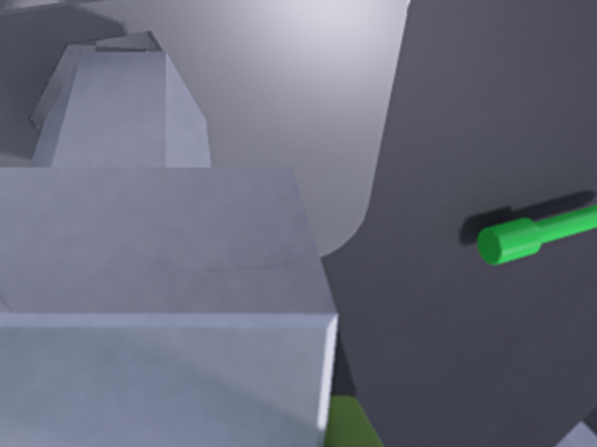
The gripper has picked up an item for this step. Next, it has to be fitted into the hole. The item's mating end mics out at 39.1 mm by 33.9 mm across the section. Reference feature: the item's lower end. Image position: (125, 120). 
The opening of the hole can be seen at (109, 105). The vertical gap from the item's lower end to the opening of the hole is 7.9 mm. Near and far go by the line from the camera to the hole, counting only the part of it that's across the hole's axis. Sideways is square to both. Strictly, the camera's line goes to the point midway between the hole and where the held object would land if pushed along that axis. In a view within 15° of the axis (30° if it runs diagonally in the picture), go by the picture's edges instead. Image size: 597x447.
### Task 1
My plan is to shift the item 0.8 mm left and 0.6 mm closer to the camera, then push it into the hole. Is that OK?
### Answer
No. Swing the item's tail end 14.1° right and 21.1° farther from the camera, pivoting on its tip. Then make that move, and slide it straight in.
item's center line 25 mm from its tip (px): (121, 159)
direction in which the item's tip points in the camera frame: [0.01, -0.48, 0.88]
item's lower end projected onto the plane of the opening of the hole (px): (113, 105)
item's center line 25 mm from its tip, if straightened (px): (166, 172)
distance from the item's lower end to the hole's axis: 1.1 mm
